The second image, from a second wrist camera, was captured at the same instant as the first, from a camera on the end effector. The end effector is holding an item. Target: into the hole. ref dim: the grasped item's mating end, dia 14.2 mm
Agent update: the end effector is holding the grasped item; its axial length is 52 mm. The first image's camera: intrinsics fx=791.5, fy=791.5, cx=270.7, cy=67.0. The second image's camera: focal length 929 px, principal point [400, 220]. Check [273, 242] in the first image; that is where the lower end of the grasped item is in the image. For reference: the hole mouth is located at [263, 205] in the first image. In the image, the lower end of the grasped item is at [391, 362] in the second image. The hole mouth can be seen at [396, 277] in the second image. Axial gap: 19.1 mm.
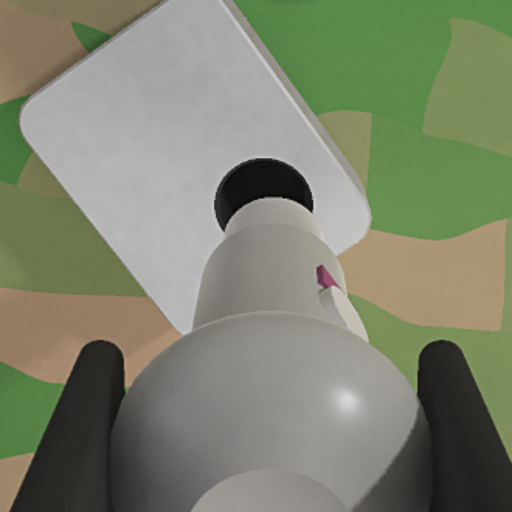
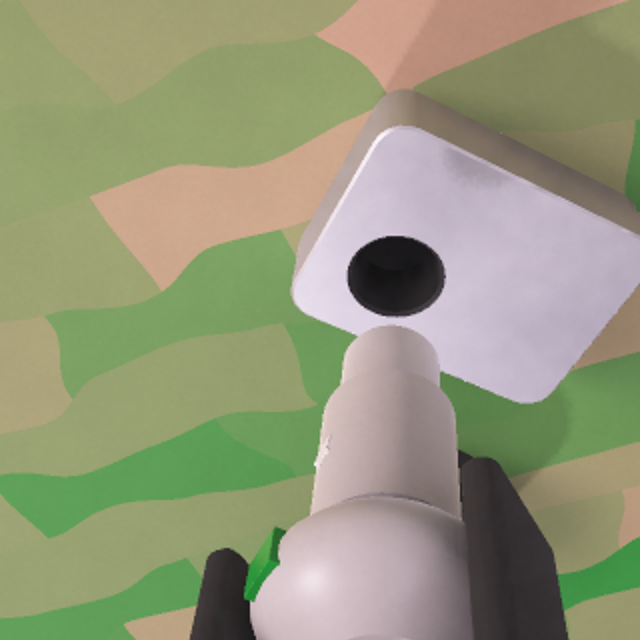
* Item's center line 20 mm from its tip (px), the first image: [272, 320]
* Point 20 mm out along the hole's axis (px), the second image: [395, 355]
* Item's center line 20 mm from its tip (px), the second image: [388, 457]
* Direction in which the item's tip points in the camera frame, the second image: [0.01, -0.47, 0.88]
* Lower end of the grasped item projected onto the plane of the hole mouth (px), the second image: [392, 288]
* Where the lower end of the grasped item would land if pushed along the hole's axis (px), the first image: [273, 195]
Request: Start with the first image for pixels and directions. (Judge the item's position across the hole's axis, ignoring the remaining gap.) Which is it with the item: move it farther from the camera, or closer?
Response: Move it farther from the camera, 1.7 mm.
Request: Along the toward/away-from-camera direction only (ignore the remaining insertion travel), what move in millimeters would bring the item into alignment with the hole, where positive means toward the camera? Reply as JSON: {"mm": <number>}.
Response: {"mm": -1.7}
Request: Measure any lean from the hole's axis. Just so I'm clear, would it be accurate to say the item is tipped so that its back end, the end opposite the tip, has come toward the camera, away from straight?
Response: No
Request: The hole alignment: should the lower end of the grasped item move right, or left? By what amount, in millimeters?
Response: 1.5 mm left
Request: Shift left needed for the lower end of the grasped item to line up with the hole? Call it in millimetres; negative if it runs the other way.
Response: 1.5
